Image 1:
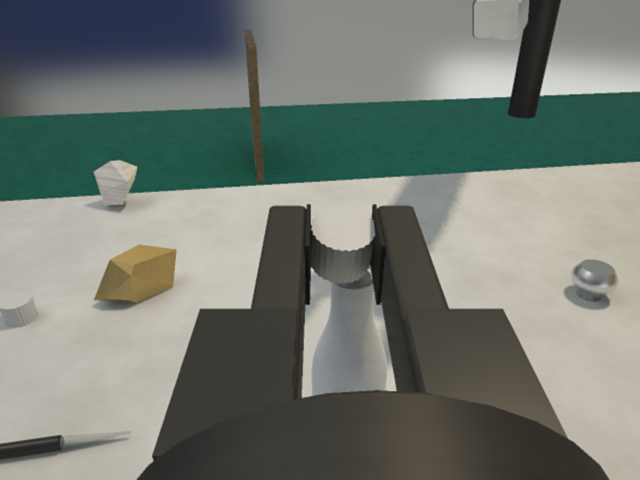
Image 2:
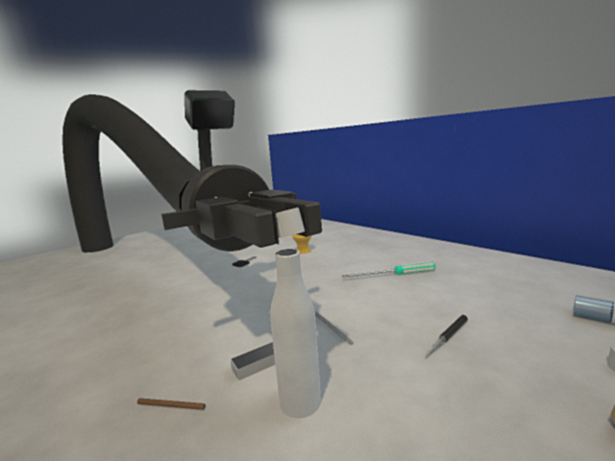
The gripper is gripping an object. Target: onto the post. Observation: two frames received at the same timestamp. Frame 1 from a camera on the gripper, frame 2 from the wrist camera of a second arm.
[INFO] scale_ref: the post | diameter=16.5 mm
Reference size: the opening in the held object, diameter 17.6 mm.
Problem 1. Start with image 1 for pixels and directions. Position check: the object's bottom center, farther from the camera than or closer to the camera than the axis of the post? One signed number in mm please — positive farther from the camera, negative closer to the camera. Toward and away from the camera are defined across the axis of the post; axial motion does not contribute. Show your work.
Image 1: bottom at (339, 260), post at (353, 275)
Image 2: bottom at (289, 235), post at (287, 252)
Let g be the gap along the axis, d the offset away from image 1's camera, and s the offset to the right in image 1
s ≈ -5.1 mm
In image 1 it looks 5.3 mm out along the axis: 0.83 g + 0.55 d + 0.01 s = 5.3
In image 2 it looks 11.8 mm out along the axis: 0.95 g - 0.29 d - 0.13 s = 11.8
Solving: g = 10.1 mm, d = -5.5 mm
Final answer: -5.5
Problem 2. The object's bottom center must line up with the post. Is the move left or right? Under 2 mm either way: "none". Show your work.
Bottom at (339, 260), post at (353, 275)
Gap along the axis ≈ 10.1 mm
Pushed straight on, it lands at (339, 283)
Its miss has a component of 13.8 px left
Scale that way ≈ 2.72 px/mm
Offset = 13.8 / 2.72 = 5.1 mm
Final answer: Right
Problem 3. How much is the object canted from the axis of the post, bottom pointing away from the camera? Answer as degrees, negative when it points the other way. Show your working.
Bottom at (339, 260)
10 mm back along its center line: (342, 240)
If it were straight, that would be at (340, 235)
The difference has a component of 3.9 px closer to the camera
At about 1.43 px/mm, that's 3.9 / 1.43 = 2.7 mm
Its rear end leans asin(2.7 / 10) = 16° that way, so its bottom points farther from the camera
Final answer: 16
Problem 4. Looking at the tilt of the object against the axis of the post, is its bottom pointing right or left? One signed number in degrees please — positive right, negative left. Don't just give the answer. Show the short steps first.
Bottom at (339, 260)
10 mm back along its center line: (342, 240)
If it were straight, that would be at (340, 235)
The difference has a component of 2.1 px right
At about 2.93 px/mm, that's 2.1 / 2.93 = 0.7 mm
Its rear end leans asin(0.7 / 10) = 4° that way, so its bottom points left
Final answer: -4
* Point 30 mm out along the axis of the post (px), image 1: (356, 202)
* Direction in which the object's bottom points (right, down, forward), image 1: [-0.05, 0.70, 0.71]
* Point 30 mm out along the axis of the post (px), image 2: (283, 208)
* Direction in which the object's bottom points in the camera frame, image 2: [0.26, 0.96, 0.05]
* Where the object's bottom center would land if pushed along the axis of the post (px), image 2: (290, 249)
